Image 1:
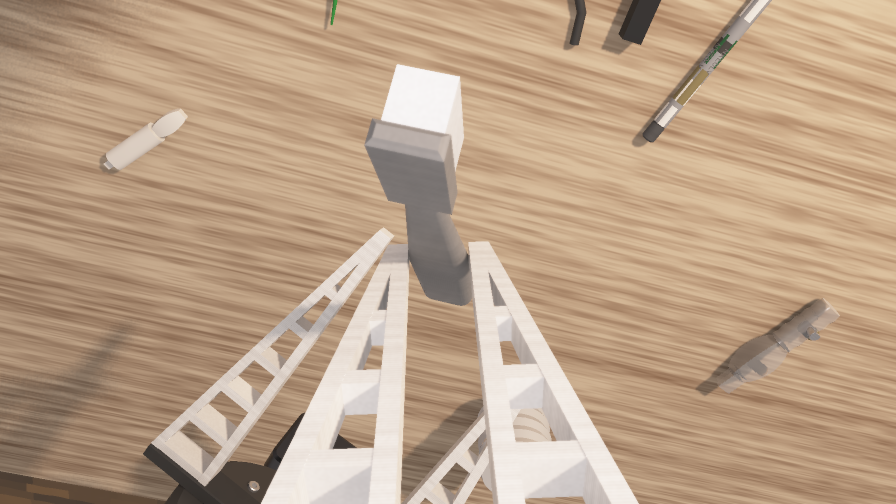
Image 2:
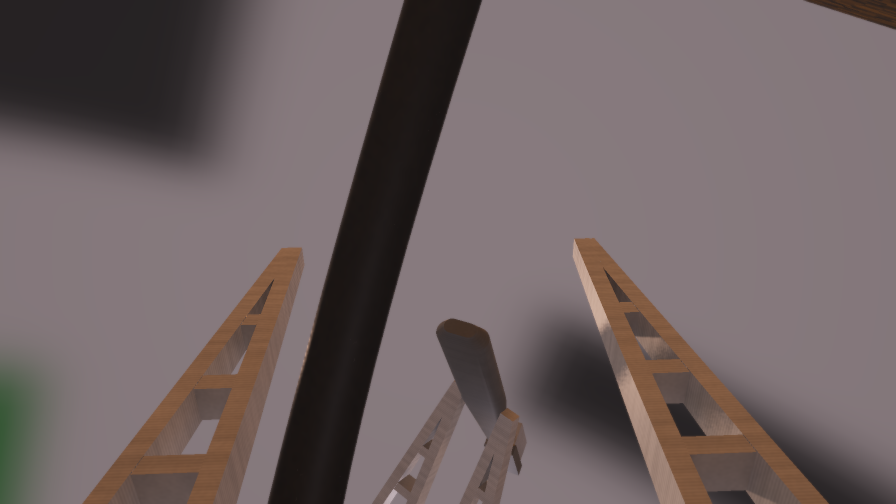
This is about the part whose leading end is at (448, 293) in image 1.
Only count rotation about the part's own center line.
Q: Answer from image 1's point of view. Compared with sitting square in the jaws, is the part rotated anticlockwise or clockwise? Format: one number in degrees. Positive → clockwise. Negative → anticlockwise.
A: 16

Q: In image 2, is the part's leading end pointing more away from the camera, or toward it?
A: Toward

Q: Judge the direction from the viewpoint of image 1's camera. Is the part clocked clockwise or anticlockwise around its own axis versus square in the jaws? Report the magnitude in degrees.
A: Clockwise, 16°

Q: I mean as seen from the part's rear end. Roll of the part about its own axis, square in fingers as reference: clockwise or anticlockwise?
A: Clockwise

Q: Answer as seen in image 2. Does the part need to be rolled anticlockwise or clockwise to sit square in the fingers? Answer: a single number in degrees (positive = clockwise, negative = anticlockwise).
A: 16
